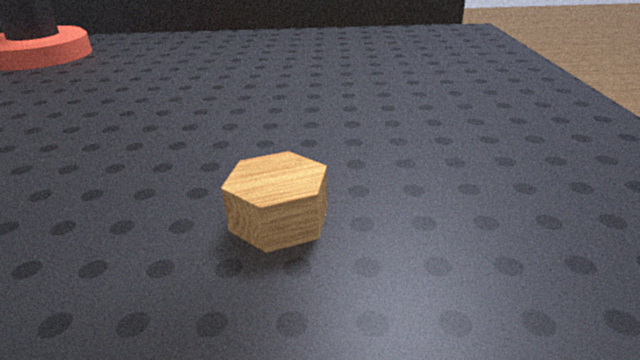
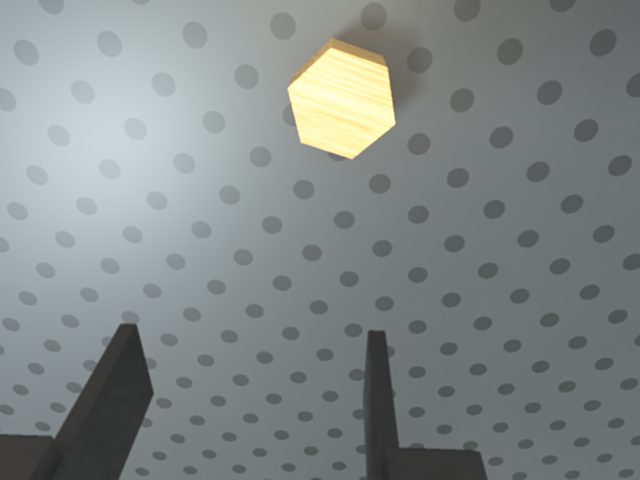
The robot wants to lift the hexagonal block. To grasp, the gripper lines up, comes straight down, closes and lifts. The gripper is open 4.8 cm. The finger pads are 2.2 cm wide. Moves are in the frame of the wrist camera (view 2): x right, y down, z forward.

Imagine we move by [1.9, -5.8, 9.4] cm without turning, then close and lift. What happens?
A finger catches its edge, and pushes it aside.
